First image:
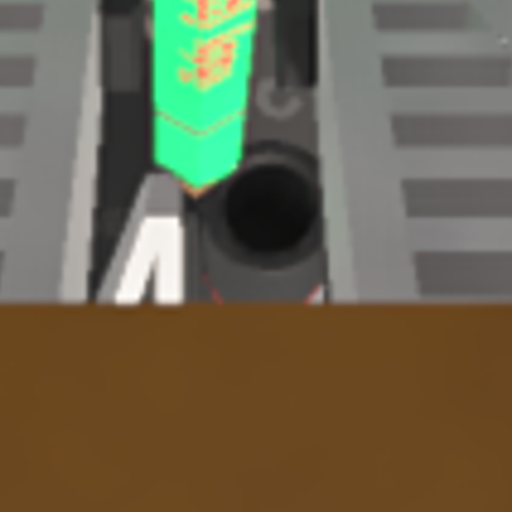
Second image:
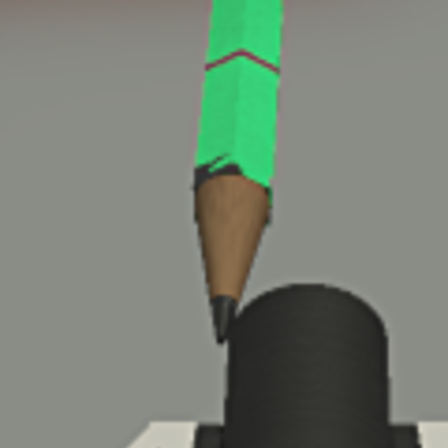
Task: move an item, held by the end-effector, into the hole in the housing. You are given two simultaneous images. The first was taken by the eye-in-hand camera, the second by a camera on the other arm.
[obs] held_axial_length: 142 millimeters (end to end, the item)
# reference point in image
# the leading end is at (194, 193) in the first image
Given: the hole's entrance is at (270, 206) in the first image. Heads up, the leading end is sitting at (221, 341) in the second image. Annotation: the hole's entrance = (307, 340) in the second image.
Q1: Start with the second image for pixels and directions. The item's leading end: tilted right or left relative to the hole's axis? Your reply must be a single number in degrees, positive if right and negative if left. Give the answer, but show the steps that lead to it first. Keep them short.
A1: Leading end at (221, 341)
30 mm back along its center line: (238, 128)
If it were straight, that would be at (233, 128)
The difference has a component of 4.9 px right
At about 10.42 px/mm, that's 4.9 / 10.42 = 0.5 mm
Its tail end leans asin(0.5 / 30) = 1° that way, so its leading end points left
Answer: -1
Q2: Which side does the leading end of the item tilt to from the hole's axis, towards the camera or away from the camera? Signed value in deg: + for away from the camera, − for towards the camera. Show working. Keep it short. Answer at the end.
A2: Leading end at (221, 341)
30 mm back along its center line: (238, 128)
If it were straight, that would be at (233, 128)
The difference has a component of 0.3 px towards the camera
At about 8.6 px/mm, that's 0.3 / 8.6 = 0.0 mm
Its tail end leans asin(0.0 / 30) = 0° that way
Answer: 0
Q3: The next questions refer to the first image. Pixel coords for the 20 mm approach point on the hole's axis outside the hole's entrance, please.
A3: (276, 153)
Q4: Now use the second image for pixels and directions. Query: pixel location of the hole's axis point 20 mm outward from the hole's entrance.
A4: (309, 191)
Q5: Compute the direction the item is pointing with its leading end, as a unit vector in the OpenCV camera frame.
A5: [-0.02, 0.73, -0.68]
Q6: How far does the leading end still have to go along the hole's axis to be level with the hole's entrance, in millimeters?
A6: 0.9 mm
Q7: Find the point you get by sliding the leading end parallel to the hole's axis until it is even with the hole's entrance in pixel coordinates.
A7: (220, 348)
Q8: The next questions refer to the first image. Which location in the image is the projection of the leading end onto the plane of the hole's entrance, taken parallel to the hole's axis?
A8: (194, 195)
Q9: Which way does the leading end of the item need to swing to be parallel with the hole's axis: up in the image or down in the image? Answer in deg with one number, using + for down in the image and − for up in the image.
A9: 0
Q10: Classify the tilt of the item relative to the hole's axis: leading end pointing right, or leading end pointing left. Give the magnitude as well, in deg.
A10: 1 deg left
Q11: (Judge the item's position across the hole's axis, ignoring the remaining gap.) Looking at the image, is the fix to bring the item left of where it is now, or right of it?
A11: The fix is to bring it right.
